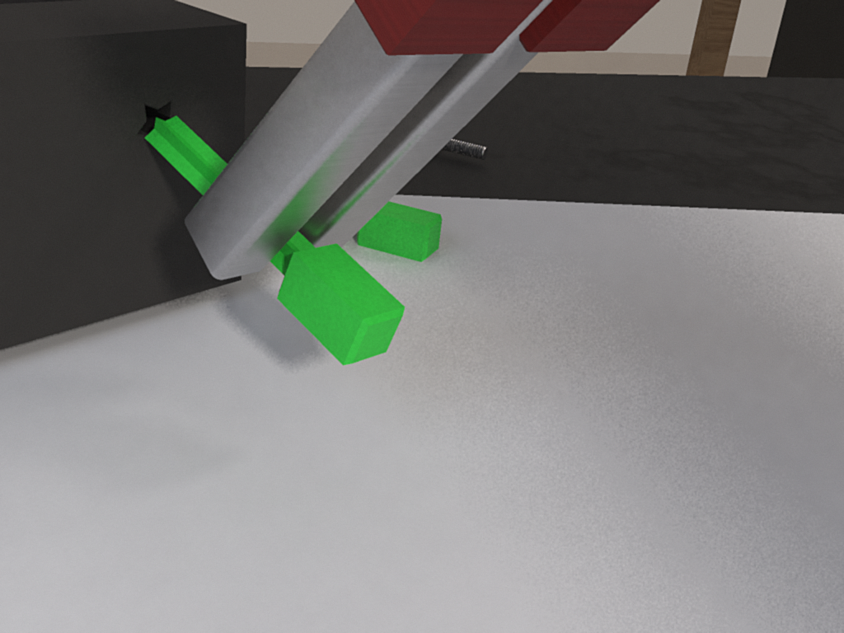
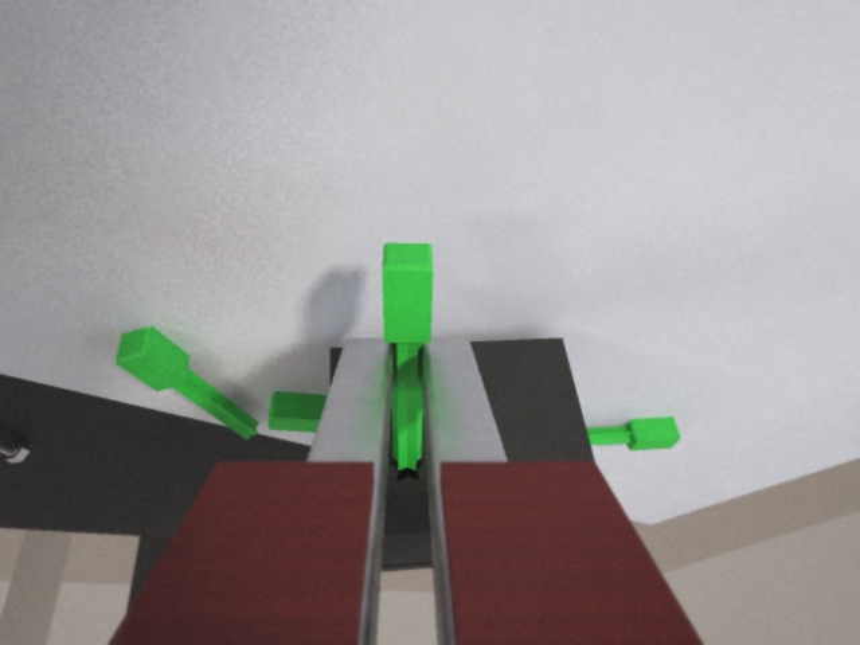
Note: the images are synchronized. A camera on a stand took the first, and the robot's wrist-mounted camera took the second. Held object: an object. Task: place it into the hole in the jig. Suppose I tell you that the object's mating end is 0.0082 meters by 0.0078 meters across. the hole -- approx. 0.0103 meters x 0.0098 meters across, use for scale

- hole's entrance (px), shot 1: [159, 123]
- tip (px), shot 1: [162, 130]
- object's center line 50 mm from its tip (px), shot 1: [307, 271]
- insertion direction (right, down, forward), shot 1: [-0.72, -0.37, 0.59]
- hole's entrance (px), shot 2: [407, 466]
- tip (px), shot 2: [407, 460]
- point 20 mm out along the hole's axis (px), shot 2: [409, 437]
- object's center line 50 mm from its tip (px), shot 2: [407, 327]
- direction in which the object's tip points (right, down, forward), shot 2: [-0.01, 0.79, 0.62]
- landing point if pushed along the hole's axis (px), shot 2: [407, 462]
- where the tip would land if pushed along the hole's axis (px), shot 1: [159, 129]

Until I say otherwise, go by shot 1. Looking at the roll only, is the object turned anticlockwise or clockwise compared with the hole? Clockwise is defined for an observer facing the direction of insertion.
clockwise

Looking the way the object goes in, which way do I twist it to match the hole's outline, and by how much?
Counterclockwise, 5°

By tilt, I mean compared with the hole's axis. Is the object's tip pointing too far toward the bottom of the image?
No

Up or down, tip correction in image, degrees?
Down 14°

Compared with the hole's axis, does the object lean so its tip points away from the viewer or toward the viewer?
toward

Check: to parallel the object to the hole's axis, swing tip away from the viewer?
yes

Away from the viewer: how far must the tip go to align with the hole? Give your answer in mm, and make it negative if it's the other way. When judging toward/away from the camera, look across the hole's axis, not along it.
-0.5
